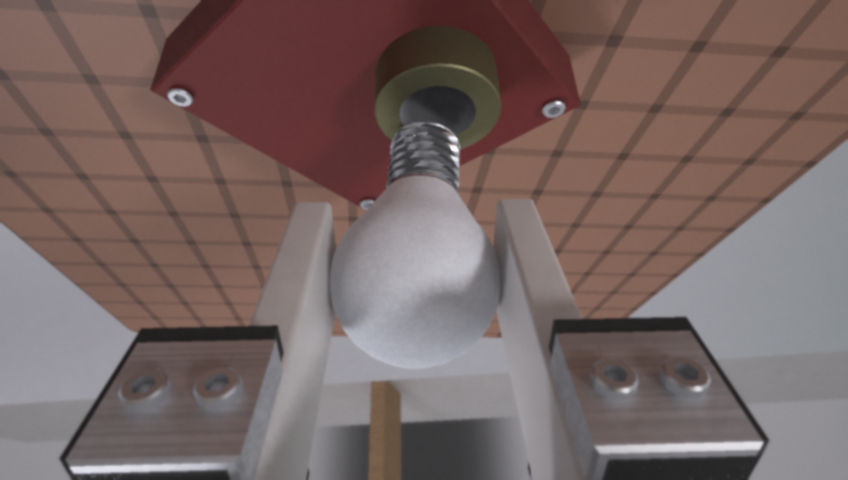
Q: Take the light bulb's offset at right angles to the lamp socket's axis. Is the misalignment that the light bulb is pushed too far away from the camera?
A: Yes

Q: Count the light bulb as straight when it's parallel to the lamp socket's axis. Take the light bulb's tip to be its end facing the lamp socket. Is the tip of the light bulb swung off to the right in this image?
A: Yes.

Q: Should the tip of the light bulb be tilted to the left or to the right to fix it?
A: The tip should be tilted to the left.

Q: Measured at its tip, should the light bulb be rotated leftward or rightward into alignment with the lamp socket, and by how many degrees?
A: Leftward, 5°

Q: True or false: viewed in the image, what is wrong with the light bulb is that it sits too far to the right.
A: False

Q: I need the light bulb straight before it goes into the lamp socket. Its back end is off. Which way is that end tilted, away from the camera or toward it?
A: Toward the camera.

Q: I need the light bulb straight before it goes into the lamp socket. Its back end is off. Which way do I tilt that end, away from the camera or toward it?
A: Away from the camera.

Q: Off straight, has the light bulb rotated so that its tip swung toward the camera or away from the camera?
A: Away from the camera
